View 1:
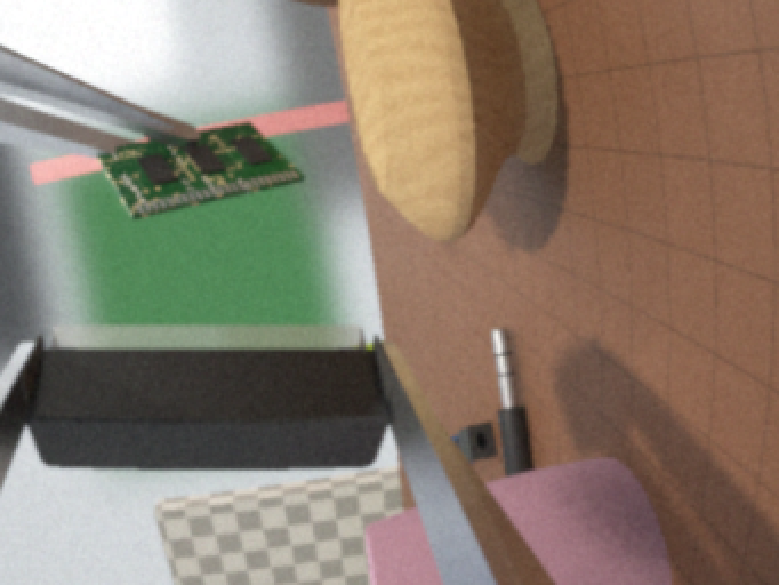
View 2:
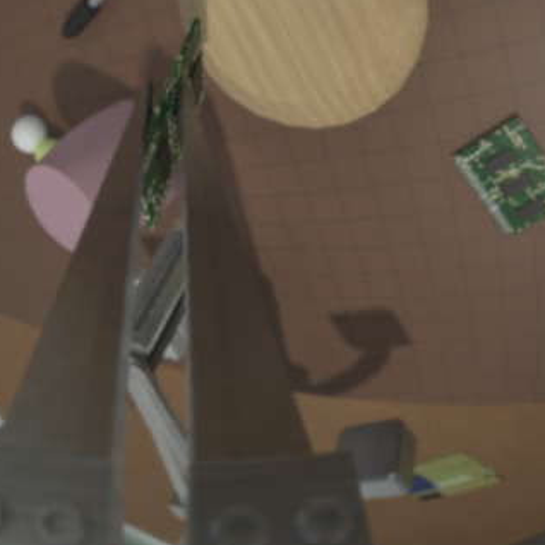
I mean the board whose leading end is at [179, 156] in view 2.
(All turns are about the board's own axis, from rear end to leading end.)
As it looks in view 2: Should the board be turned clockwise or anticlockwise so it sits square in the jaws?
Anticlockwise
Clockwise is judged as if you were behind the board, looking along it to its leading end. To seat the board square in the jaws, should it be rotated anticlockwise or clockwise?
Anticlockwise
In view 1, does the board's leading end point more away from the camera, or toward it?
Toward
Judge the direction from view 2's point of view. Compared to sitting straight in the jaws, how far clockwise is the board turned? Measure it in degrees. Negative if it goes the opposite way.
+18
